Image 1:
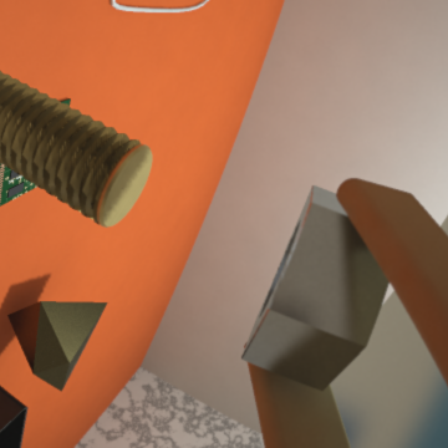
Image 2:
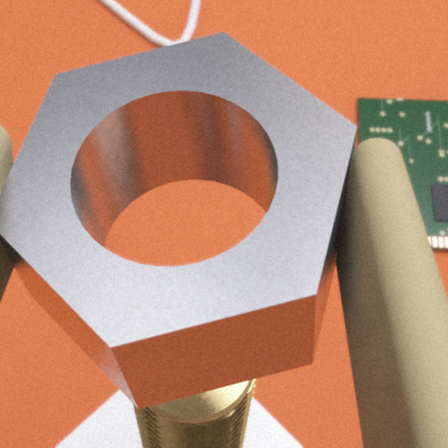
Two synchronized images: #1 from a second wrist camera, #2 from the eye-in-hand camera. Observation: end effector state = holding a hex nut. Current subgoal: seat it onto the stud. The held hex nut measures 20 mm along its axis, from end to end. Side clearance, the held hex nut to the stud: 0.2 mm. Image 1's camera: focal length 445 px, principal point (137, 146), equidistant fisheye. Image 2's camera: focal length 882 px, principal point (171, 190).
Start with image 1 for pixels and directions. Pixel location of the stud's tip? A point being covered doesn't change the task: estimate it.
(128, 188)
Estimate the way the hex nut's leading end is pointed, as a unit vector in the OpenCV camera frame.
[-0.87, -0.33, 0.35]
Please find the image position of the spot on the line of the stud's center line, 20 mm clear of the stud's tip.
(199, 226)
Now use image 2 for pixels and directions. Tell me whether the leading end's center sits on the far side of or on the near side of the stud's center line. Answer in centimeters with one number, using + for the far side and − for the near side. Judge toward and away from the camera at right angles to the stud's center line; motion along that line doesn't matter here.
0.01
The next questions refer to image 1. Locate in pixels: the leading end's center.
(280, 269)
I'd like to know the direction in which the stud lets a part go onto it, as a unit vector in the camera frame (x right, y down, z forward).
[-0.83, -0.43, 0.35]
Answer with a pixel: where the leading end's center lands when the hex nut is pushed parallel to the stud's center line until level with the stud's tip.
(129, 188)
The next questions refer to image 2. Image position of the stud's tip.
(191, 356)
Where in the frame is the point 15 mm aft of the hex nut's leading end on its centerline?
(178, 197)
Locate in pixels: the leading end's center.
(190, 255)
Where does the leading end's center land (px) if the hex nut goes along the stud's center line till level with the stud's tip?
(191, 355)
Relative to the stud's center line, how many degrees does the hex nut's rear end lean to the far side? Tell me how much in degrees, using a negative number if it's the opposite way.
3
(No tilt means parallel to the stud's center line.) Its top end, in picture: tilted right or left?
left
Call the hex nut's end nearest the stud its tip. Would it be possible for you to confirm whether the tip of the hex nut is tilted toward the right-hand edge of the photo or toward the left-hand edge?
It is tilted toward the right-hand edge.
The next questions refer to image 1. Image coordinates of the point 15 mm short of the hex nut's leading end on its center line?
(339, 292)
